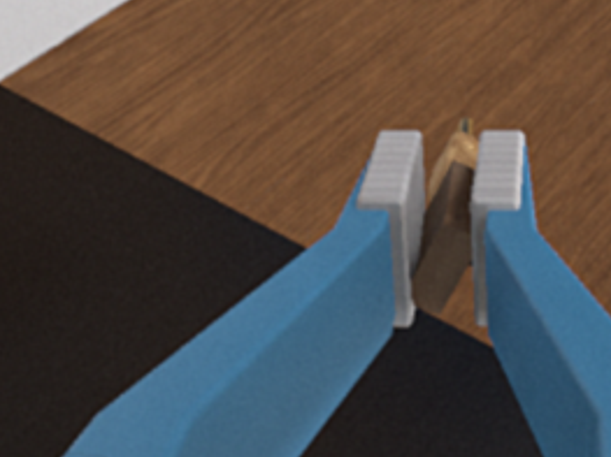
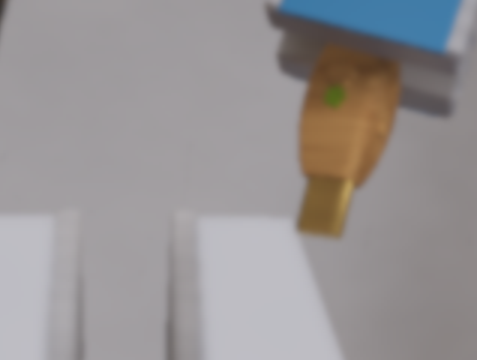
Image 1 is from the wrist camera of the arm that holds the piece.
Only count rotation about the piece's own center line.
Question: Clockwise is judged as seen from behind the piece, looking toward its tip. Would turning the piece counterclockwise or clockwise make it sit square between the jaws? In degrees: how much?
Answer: 27° counterclockwise
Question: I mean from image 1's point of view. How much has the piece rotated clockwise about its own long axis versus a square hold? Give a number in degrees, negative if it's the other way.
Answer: +27
